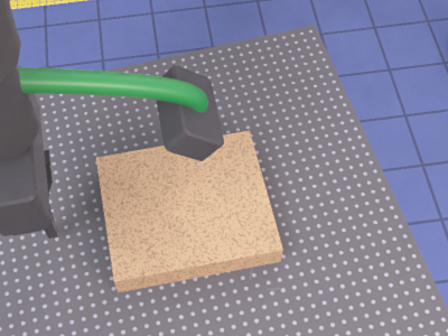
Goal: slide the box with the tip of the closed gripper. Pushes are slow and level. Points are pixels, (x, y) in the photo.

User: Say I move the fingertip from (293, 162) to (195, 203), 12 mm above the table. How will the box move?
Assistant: It slides along with almost no turn.
